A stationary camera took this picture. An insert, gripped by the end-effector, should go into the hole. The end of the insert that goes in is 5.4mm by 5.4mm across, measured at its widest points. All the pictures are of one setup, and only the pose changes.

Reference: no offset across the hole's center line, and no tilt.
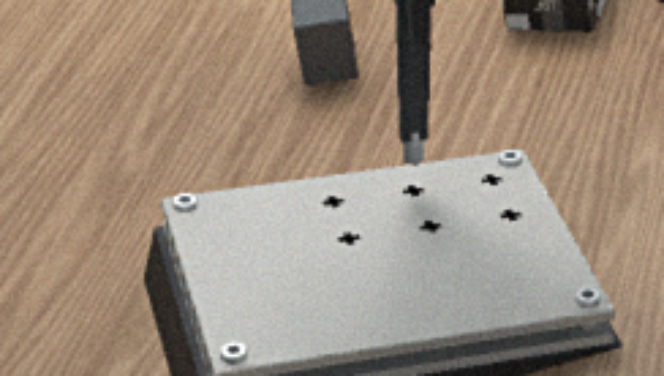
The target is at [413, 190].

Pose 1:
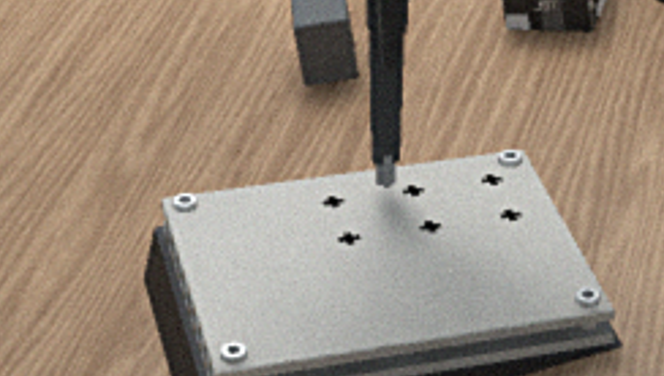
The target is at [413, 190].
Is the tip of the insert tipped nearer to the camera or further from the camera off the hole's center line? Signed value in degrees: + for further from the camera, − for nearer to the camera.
2.0
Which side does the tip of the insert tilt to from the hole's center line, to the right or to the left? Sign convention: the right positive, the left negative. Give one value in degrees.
-0.6
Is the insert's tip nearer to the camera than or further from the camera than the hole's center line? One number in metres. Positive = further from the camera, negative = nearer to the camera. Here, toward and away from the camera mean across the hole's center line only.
-0.0017
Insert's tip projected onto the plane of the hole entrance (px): [385, 194]
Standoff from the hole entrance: 0.0038 m

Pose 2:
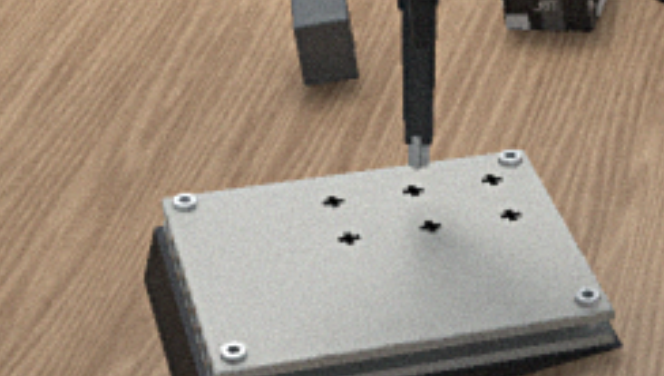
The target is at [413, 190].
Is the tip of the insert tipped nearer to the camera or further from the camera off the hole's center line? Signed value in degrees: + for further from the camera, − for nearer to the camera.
0.0
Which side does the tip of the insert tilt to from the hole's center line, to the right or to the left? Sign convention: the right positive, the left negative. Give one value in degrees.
0.0
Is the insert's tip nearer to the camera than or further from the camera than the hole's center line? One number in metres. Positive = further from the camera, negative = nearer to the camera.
-0.0066
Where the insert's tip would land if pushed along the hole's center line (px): [418, 204]
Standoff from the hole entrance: 0.0125 m

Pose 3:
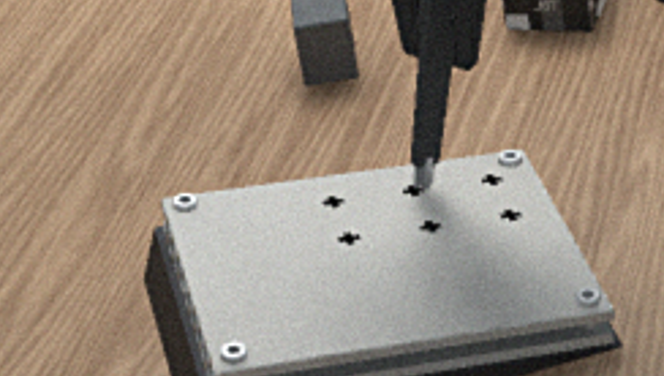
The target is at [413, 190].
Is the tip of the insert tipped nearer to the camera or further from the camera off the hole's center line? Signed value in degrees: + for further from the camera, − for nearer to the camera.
2.1
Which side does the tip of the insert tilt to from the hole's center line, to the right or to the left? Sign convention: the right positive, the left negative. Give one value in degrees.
-4.9
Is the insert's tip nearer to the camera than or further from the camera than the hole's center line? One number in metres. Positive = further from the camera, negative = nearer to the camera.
-0.0006
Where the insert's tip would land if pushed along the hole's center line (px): [422, 192]
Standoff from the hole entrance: 0.0025 m

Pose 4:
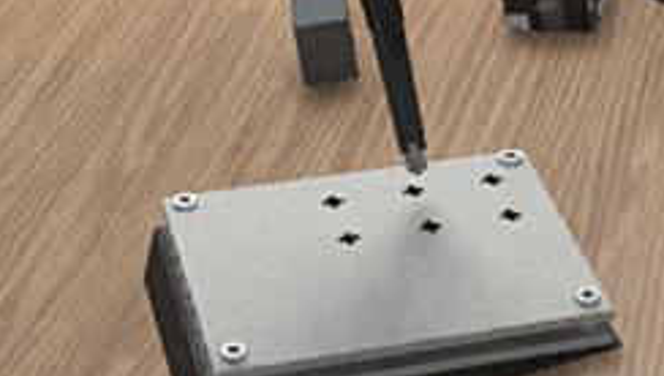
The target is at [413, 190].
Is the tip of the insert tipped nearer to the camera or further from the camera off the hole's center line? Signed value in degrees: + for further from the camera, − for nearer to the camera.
3.7
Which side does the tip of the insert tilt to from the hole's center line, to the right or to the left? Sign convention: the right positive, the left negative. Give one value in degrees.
10.1
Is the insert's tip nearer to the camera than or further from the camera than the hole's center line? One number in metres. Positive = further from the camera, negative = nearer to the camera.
-0.0048
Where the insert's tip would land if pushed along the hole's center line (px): [417, 200]
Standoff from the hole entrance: 0.0098 m
